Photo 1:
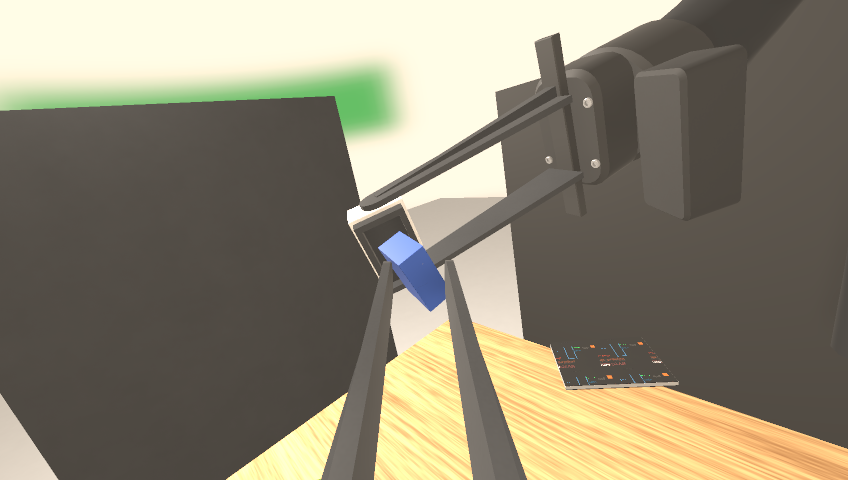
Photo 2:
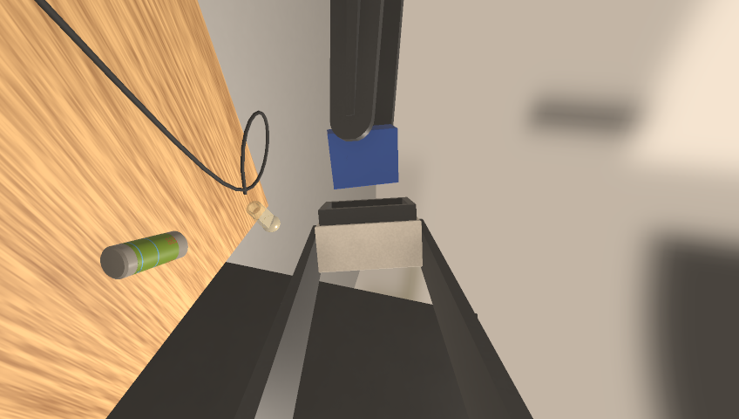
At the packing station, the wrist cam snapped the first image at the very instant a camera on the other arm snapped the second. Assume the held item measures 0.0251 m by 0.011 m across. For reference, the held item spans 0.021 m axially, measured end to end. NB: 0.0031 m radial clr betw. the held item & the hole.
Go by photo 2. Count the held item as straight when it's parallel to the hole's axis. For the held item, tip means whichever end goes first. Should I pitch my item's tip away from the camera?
No.
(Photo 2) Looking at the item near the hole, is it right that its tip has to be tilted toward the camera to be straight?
Yes
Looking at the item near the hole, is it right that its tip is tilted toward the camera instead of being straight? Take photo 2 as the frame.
No
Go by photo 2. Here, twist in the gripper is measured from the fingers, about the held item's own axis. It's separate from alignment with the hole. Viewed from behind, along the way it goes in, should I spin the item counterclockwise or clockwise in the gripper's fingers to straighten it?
clockwise
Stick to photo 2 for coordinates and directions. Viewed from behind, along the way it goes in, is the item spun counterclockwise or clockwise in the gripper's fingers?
counterclockwise
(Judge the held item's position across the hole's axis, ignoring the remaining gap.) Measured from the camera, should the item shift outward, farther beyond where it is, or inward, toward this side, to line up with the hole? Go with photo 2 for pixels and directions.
Outward
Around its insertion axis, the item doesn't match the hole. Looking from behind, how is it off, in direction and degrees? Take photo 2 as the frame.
Counter-clockwise by 7°
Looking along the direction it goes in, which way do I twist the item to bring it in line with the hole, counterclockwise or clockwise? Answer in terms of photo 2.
Twist it 7° clockwise.
